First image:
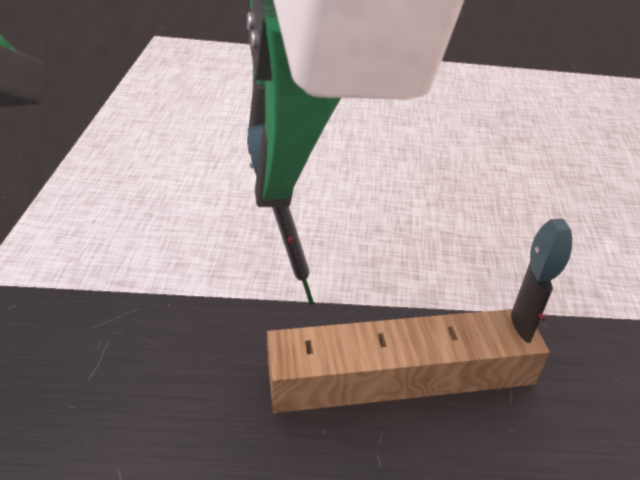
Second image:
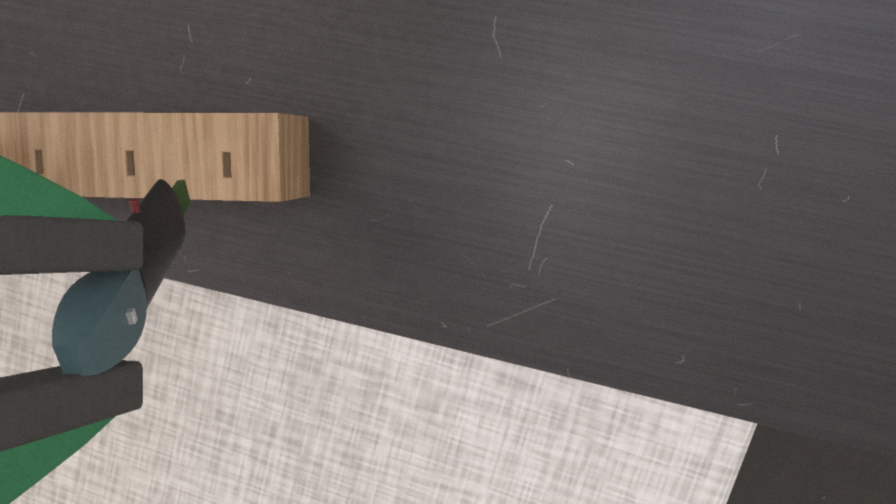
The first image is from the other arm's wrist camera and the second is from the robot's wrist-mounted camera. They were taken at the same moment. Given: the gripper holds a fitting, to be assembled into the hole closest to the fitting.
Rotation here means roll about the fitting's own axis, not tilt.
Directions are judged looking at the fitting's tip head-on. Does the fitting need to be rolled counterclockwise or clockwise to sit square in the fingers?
Counterclockwise
